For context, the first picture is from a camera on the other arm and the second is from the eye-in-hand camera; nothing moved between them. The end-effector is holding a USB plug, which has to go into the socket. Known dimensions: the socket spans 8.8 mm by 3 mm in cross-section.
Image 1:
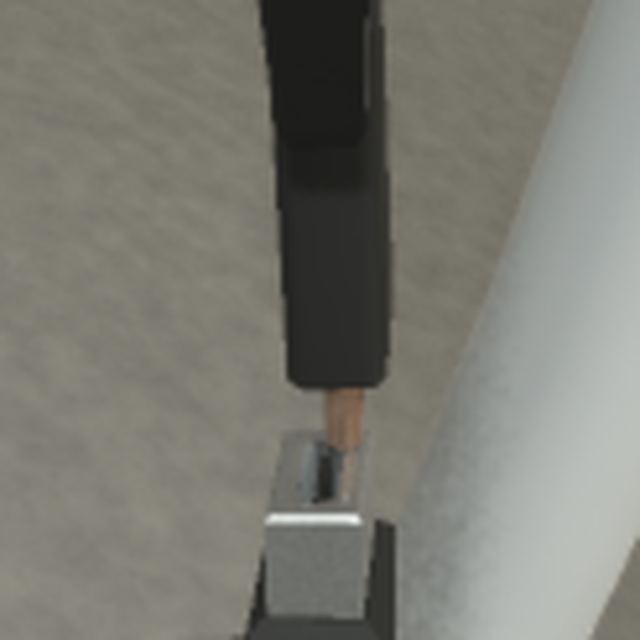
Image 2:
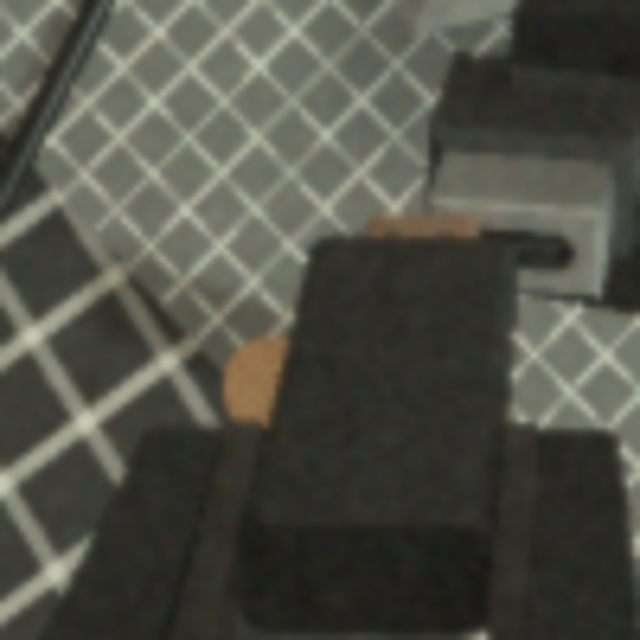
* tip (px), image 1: (346,420)
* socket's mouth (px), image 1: (321,470)
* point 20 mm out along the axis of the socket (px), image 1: (317,214)
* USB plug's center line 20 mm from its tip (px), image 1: (334,181)
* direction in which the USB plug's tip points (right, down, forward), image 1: [0.01, 0.92, 0.39]
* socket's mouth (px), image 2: (514,249)
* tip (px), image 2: (421,229)
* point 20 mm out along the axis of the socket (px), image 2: (476,396)
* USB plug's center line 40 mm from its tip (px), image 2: (367,574)
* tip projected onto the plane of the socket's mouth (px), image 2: (422,227)
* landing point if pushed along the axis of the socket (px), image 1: (346,425)
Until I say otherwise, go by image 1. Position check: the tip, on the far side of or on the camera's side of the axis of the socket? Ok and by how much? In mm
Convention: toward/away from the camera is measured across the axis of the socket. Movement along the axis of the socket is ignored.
far side, 6.5 mm
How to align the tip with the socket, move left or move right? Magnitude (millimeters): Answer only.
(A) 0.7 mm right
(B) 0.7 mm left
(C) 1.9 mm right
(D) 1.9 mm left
D
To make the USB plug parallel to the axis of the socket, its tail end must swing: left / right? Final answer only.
right
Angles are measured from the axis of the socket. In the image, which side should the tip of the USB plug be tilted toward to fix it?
Left
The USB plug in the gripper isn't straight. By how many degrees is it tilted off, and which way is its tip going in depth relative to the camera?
4°, tip away from the camera
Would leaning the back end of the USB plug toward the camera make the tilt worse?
Yes
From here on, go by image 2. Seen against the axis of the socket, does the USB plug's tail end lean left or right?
right
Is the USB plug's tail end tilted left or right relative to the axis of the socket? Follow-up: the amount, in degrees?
right, 5°
